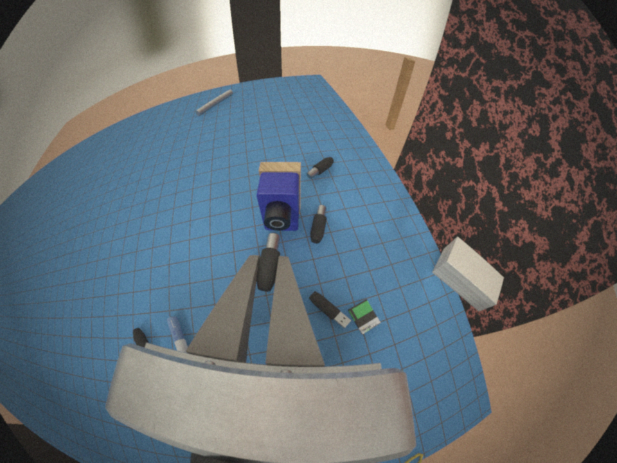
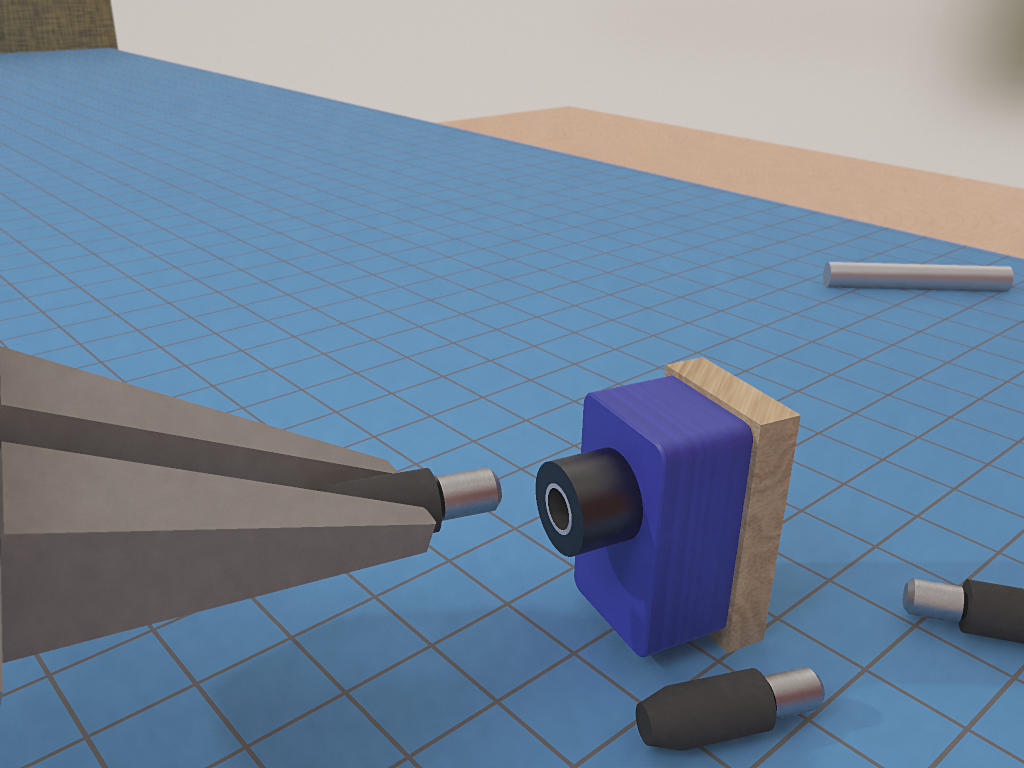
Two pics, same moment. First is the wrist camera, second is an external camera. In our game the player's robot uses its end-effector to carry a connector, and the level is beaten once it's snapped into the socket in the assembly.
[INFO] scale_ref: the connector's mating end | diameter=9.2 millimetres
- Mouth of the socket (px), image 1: (276, 223)
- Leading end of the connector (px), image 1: (274, 234)
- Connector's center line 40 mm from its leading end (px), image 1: (264, 287)
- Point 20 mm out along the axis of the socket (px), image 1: (274, 246)
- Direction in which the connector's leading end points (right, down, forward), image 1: [0.10, -0.85, 0.51]
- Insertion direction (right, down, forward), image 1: [0.01, -0.86, 0.50]
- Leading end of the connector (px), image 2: (496, 488)
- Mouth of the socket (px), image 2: (558, 509)
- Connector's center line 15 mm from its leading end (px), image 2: (427, 500)
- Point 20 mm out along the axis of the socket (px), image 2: (475, 531)
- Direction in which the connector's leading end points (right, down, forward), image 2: [0.93, -0.13, 0.34]
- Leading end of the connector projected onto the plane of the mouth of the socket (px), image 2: (561, 471)
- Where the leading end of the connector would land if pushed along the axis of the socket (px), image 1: (276, 217)
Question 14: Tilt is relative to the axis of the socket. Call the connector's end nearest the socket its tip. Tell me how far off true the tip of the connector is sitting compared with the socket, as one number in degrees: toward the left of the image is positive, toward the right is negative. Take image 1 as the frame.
-5°
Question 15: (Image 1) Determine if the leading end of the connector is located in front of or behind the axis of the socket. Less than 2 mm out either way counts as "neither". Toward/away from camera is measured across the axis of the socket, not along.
In front
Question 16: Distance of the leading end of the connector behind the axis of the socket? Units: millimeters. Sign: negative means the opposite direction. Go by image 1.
-10
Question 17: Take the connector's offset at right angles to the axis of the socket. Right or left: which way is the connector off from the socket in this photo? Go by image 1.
It's off to the left.
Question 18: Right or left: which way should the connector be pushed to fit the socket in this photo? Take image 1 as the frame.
It should be pushed to the right.
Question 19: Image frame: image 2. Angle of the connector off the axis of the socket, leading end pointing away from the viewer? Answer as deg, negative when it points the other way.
-4
